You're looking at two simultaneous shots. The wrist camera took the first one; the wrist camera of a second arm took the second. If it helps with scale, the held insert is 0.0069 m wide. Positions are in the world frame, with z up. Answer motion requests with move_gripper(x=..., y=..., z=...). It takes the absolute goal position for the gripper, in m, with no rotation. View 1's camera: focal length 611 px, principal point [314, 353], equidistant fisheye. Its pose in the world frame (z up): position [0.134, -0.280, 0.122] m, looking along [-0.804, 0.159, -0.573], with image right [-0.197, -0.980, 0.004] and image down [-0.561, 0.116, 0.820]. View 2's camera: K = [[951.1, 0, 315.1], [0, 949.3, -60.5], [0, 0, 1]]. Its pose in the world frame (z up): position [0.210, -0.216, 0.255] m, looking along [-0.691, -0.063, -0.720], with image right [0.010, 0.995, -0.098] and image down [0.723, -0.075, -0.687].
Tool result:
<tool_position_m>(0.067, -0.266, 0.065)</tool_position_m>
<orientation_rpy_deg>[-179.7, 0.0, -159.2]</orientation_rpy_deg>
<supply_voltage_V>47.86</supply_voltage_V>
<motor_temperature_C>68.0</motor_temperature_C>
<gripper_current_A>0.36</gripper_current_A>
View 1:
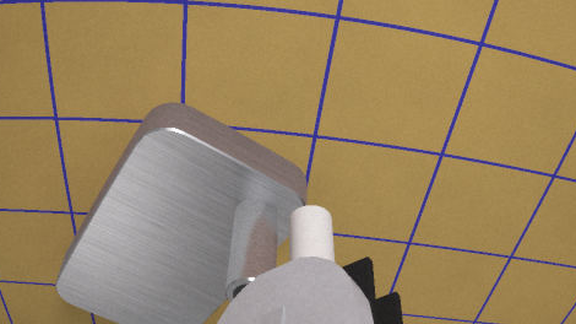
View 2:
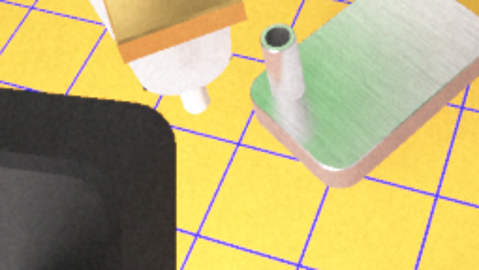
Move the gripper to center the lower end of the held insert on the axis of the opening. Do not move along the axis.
move_gripper(x=0.038, y=-0.247, z=0.065)

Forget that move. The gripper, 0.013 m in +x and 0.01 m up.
move_gripper(x=0.080, y=-0.266, z=0.075)

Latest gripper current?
0.36 A
